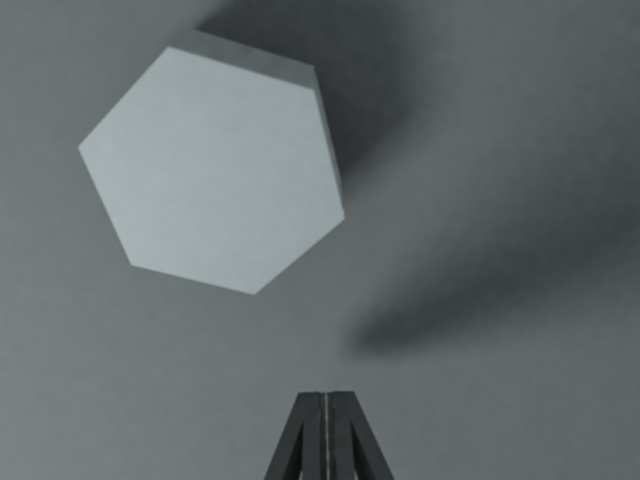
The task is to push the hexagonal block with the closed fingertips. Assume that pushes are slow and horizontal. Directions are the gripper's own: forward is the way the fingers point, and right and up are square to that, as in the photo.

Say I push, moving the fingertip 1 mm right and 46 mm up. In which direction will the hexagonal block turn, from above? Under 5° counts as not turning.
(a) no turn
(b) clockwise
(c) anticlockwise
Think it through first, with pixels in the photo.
The push goes from [326, 405] to [326, 151].
In the photo, it goes mostly up.
The center of mass is at [223, 164]. Projected to the push's height, it's at [220, 171].
The push's line passes right of the center of mass.
Pushing up, right of the center of mass, turns it counterclockwise.
Answer: c

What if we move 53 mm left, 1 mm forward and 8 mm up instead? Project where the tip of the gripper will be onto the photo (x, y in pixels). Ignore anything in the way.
[9, 372]
